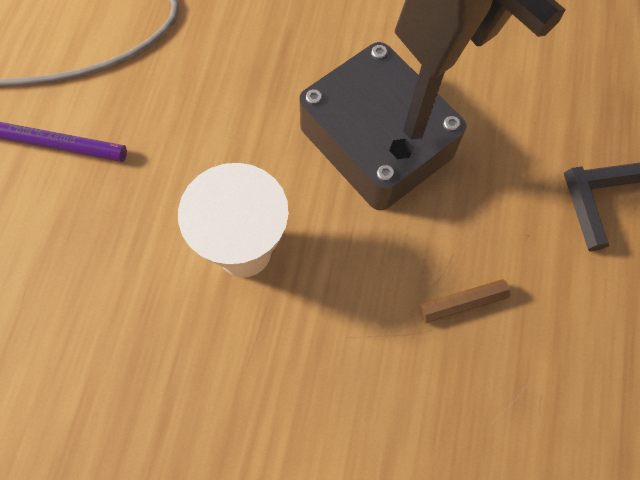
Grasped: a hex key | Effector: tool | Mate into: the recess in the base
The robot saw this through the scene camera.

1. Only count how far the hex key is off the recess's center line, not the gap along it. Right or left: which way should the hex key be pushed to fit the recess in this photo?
It should be pushed to the left.
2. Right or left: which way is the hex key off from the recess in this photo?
It's off to the right.
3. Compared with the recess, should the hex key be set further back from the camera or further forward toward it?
Further forward
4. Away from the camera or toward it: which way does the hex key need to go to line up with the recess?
toward
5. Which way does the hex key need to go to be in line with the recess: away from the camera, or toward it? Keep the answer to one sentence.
It needs to go toward the camera.
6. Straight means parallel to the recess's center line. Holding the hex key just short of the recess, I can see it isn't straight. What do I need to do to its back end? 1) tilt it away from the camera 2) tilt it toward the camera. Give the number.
2
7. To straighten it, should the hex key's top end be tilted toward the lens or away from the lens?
Toward the lens, 3 degrees.
